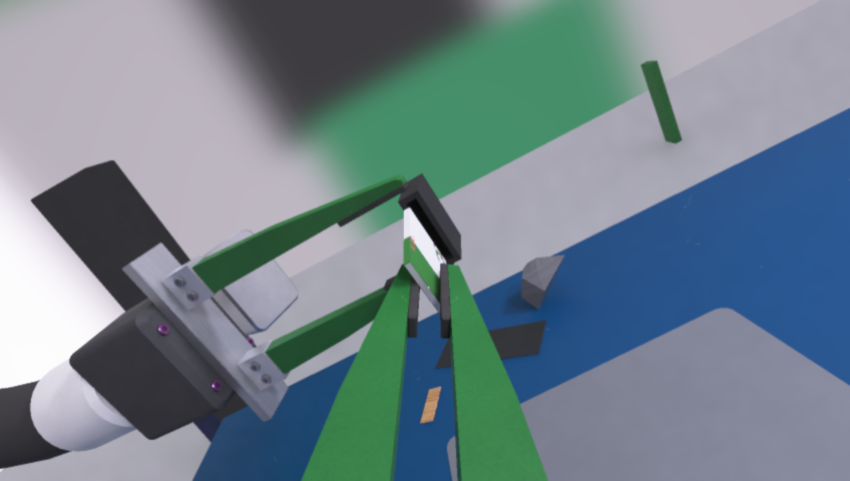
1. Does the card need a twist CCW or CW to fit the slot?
It needs a 2° twist CCW.
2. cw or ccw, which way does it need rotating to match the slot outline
ccw
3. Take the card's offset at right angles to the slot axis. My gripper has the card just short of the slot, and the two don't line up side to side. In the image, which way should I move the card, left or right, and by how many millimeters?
Right, 1.4 mm
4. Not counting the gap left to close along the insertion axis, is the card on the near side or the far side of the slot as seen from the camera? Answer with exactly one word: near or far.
near
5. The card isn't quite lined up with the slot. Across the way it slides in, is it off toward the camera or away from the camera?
toward
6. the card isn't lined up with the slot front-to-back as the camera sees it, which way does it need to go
back, away from the camera
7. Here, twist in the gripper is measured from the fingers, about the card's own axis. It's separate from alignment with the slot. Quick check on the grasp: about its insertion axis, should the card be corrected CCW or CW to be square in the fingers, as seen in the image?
CW
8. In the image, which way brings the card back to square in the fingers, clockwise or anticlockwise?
clockwise
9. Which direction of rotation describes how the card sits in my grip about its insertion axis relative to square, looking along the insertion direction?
Counterclockwise
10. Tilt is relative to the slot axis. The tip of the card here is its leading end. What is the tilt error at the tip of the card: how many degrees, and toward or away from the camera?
7° toward the camera
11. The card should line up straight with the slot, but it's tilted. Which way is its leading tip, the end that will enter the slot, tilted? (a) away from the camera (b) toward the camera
b
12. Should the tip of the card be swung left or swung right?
It should be swung right.
